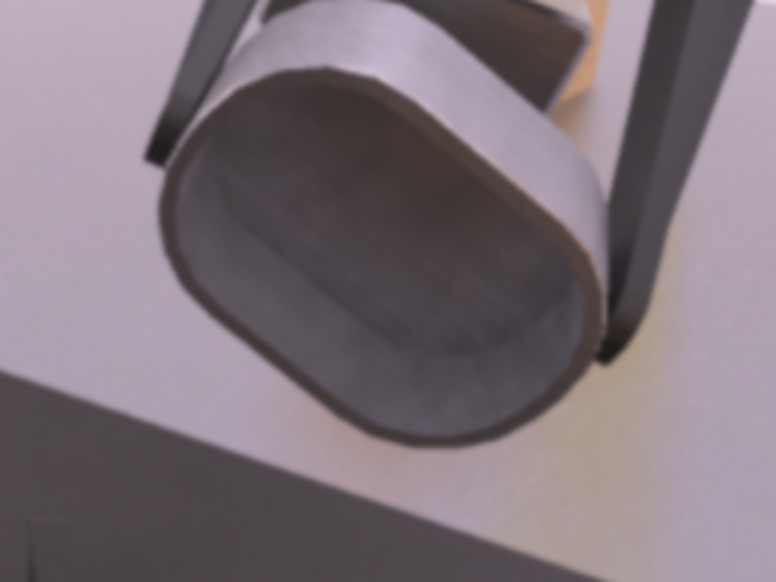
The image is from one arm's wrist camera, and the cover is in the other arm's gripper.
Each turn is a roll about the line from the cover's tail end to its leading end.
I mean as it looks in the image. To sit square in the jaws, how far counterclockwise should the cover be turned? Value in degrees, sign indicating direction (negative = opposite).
16
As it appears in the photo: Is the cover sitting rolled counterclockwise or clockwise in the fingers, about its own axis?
clockwise
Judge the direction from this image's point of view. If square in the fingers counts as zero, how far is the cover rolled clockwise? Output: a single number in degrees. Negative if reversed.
16
